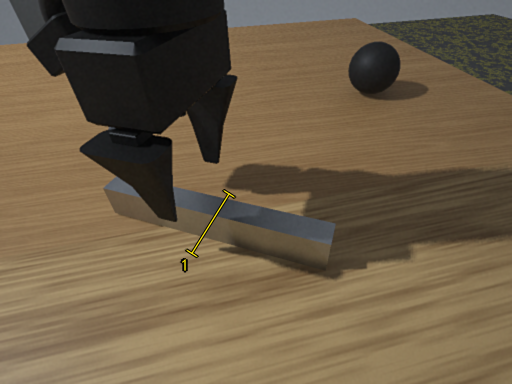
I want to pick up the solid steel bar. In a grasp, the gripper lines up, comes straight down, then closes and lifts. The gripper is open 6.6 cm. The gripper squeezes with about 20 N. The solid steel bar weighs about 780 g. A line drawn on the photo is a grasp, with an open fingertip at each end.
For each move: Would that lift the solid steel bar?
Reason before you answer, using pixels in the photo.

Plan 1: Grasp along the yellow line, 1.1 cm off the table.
Open fingertips: (191, 253) and (229, 193)
Way in: clear.
The fingers overlap it by 1.8 cm from their tips.
Width at the pads: 1.8 cm
Once gripped, the pads press on it head-on.
Weight: about 780 g
Center of mass: (211, 217), 0.0 cm horizontally from the middle of where it's gripped
The pads can hold that.
Answer: Yes.
